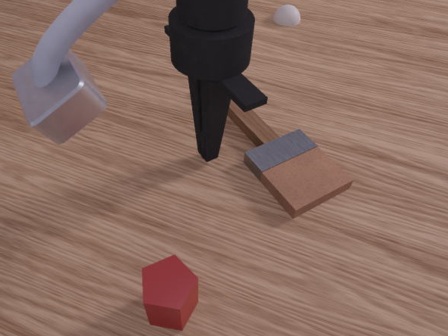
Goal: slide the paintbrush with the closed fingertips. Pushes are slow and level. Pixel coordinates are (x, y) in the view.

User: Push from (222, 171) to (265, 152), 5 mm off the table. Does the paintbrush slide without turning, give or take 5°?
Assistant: Yes

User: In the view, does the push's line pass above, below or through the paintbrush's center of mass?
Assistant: Through it

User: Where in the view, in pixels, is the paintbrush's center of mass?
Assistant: (274, 147)

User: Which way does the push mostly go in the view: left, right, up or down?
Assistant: right
